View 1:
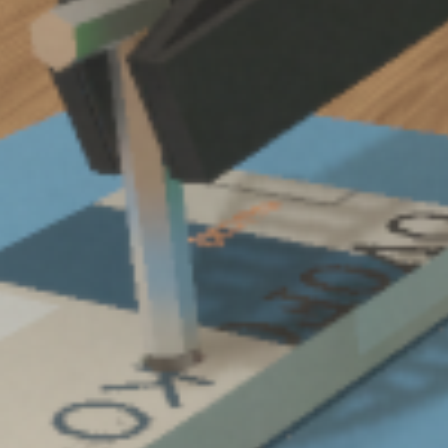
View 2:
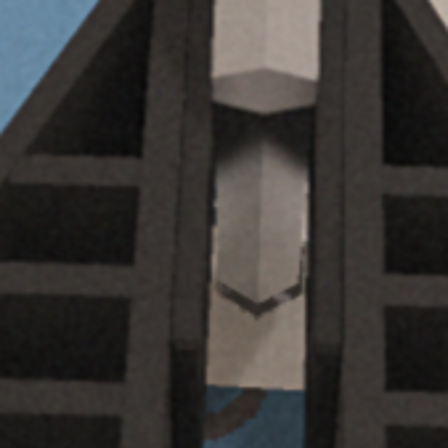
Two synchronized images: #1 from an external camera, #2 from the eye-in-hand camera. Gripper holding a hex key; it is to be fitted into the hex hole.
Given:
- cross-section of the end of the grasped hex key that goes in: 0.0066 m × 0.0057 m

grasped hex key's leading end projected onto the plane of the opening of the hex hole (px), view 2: (259, 266)
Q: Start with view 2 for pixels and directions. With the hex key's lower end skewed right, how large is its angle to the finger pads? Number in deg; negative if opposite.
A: 0.0
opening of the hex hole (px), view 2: (259, 267)
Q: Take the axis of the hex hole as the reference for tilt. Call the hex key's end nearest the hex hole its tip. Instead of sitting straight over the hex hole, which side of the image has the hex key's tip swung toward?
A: Left
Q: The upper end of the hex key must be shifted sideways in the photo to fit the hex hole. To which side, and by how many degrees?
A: Left, 2.7°
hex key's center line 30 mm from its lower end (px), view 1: (142, 98)
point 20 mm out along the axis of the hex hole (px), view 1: (160, 194)
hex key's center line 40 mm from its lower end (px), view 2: (266, 37)
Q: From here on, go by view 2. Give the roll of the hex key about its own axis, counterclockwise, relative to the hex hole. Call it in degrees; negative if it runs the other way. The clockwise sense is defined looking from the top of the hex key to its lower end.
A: 2.3
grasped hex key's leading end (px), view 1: (172, 349)
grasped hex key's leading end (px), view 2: (259, 261)
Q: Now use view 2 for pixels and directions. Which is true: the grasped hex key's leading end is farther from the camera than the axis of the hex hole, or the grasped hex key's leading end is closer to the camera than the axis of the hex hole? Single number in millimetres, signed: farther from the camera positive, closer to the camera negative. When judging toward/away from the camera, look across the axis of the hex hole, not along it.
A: 0.1
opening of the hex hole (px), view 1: (173, 358)
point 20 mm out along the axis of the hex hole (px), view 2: (247, 169)
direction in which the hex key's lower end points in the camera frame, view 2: [0.00, 0.29, 0.96]
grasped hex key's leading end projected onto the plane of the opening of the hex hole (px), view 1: (173, 358)
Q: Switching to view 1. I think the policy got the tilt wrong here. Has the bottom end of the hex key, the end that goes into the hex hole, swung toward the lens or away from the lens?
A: toward
